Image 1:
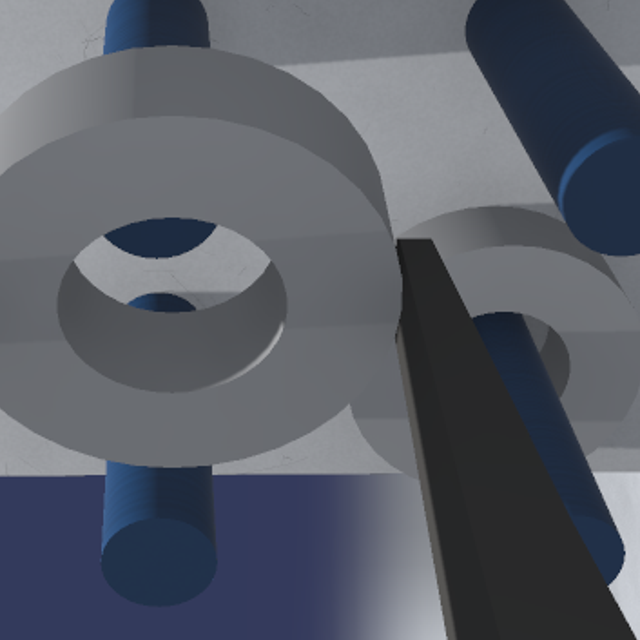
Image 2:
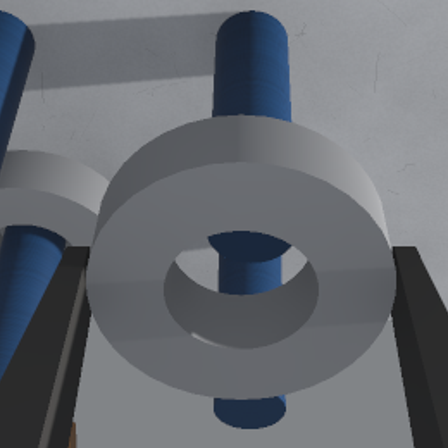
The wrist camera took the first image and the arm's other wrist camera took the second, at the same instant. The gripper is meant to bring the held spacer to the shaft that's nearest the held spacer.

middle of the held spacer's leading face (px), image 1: (172, 231)
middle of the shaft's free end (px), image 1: (156, 199)
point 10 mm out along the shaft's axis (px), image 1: (156, 235)
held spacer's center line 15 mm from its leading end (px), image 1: (172, 306)
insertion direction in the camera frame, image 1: [-0.01, -0.48, 0.88]
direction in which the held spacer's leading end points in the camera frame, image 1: [0.00, -0.61, 0.80]
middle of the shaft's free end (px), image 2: (251, 232)
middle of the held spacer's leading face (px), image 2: (241, 240)
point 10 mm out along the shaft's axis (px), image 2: (251, 270)
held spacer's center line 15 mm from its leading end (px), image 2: (241, 290)
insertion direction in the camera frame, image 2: [0.01, -0.72, 0.69]
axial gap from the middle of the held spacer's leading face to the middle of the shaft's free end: 4.4 mm
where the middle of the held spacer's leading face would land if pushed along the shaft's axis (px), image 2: (241, 224)
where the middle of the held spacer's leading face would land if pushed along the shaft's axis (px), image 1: (171, 215)

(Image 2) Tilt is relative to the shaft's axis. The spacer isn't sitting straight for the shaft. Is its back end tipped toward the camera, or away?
Toward

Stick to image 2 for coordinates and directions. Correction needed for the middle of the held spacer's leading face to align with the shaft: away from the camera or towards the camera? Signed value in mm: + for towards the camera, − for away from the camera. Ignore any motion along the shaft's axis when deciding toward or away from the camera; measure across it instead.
-2.4

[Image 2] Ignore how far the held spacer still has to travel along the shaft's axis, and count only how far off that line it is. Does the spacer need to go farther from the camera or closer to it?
Farther from the camera, by 2.4 mm.

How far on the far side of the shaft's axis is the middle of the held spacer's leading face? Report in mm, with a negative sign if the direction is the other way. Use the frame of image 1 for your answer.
2.4

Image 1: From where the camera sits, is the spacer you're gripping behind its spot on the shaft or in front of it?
Behind
